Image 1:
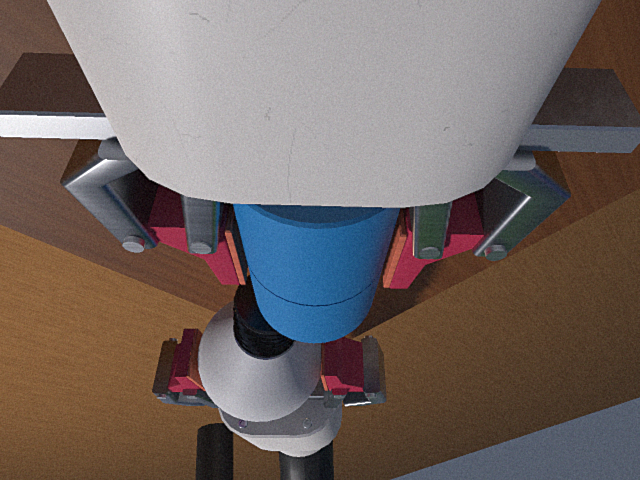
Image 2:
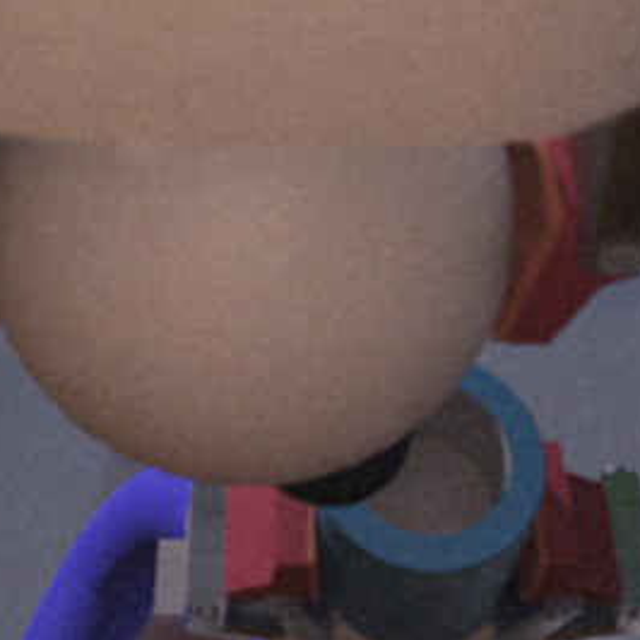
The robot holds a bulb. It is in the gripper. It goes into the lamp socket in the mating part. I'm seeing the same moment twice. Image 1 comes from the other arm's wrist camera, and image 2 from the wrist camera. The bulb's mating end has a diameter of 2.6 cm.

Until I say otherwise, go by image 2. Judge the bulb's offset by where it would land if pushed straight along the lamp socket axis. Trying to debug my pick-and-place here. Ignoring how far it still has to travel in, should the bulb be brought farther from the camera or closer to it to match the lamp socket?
Farther

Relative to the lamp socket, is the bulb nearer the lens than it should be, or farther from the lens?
Nearer

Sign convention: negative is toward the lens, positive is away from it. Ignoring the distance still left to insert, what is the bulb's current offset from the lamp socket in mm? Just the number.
-2

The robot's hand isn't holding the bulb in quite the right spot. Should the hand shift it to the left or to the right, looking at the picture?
It should shift it to the right.

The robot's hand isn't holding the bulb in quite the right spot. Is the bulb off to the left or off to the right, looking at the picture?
It's off to the left.

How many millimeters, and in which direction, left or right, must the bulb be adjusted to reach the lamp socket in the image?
15 mm, right

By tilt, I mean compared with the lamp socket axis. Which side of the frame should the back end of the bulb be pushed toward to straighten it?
Right

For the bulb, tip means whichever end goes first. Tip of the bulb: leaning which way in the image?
Right
